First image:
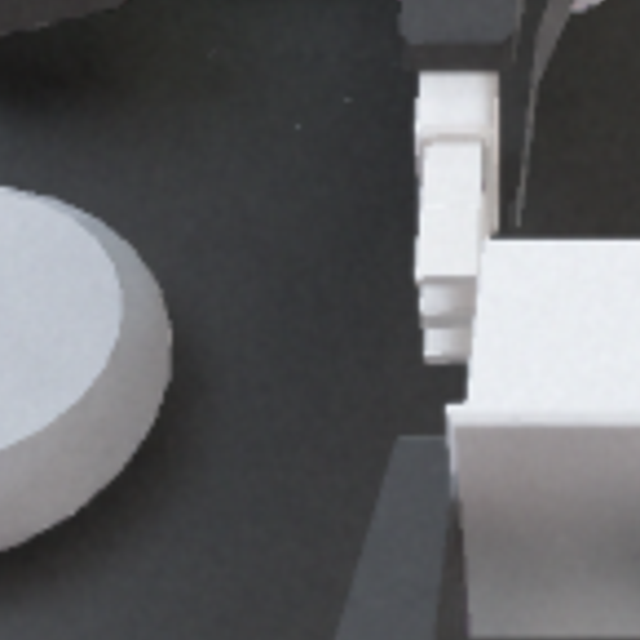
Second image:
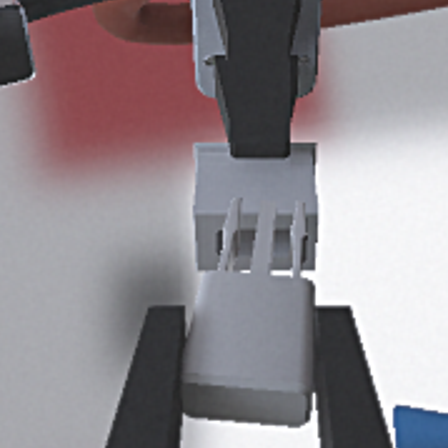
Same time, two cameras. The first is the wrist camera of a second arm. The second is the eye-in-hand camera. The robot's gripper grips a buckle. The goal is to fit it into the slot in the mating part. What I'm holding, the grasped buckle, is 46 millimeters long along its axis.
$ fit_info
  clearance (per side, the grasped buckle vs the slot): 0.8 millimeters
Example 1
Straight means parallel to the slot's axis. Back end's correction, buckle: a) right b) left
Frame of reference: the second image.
a

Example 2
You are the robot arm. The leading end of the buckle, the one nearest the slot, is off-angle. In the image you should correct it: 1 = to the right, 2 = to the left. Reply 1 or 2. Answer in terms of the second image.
2

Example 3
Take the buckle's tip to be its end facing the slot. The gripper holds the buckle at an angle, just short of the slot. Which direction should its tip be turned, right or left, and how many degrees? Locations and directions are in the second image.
Left, 6.1 degrees

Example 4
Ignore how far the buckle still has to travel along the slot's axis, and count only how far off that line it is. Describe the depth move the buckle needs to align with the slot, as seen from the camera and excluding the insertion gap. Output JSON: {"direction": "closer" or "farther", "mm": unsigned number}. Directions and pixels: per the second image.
{"direction": "farther", "mm": 14.5}

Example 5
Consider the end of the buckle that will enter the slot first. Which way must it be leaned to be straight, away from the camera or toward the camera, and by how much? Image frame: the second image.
Toward the camera, 3.1°

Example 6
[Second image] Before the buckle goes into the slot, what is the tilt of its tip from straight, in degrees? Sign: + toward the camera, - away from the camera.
-3.1°

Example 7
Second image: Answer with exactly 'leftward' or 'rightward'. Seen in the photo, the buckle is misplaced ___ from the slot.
rightward

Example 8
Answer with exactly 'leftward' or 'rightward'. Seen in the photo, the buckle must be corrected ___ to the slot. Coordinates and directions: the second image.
leftward

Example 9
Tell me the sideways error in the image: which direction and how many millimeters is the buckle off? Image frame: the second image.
Right, 3.0 mm
